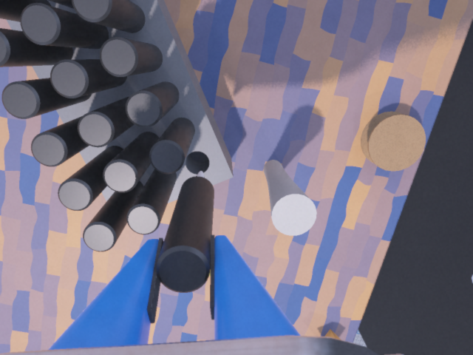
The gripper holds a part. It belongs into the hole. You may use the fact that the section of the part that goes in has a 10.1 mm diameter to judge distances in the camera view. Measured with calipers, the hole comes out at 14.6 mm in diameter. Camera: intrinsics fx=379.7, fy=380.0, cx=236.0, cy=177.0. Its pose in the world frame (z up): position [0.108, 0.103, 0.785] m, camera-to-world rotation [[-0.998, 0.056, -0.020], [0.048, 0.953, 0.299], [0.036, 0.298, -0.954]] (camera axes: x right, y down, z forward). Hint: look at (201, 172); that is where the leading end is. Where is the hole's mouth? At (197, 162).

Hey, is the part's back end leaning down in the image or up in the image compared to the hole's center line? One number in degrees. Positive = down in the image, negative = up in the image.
0
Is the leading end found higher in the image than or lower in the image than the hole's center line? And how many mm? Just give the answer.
4.0 mm higher
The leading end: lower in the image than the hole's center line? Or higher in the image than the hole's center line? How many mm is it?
4.0 mm higher
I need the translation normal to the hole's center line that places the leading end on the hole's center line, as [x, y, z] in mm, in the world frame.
[4.3, 3.8, 0.0]
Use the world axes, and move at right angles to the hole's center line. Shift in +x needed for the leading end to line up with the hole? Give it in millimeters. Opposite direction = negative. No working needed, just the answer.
4.3
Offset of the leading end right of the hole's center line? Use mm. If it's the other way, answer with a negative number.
4.1
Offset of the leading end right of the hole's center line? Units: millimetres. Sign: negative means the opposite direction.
4.1
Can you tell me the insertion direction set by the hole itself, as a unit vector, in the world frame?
[0.00, 0.00, -1.00]
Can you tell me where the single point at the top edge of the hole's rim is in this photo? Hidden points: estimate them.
(197, 151)
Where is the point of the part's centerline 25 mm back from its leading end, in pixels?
(198, 188)
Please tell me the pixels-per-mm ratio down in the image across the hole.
1.6
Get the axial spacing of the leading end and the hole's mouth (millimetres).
34.7
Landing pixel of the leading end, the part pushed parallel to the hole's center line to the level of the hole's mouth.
(204, 156)
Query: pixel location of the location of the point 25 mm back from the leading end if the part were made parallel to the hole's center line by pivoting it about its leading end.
(198, 188)
